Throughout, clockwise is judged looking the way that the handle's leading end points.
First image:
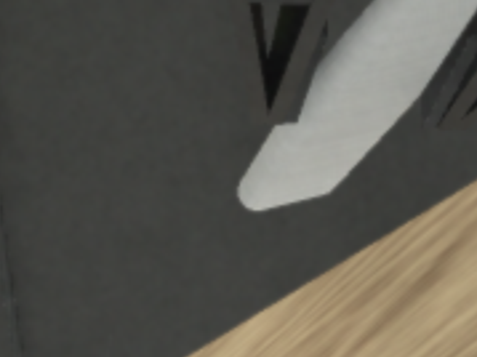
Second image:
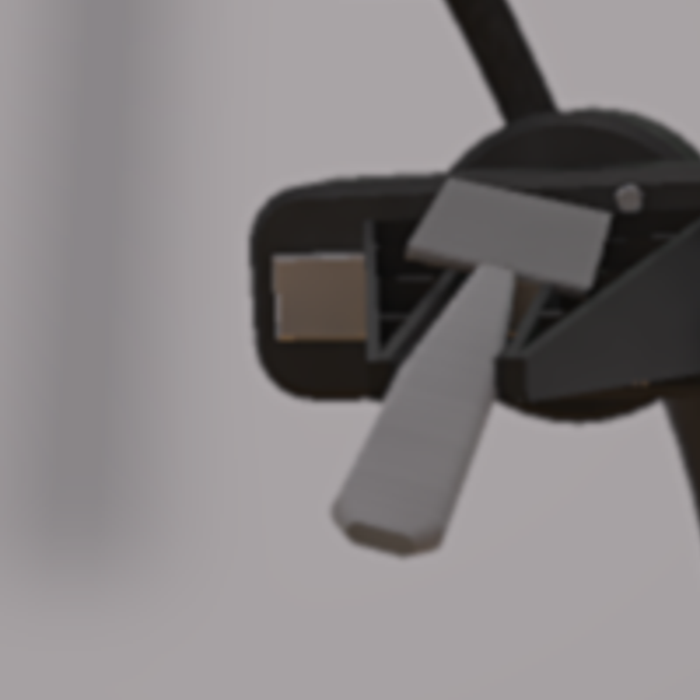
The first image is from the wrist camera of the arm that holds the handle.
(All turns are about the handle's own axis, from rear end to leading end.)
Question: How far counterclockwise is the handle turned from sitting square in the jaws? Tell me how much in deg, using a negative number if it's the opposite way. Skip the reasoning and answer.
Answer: +16
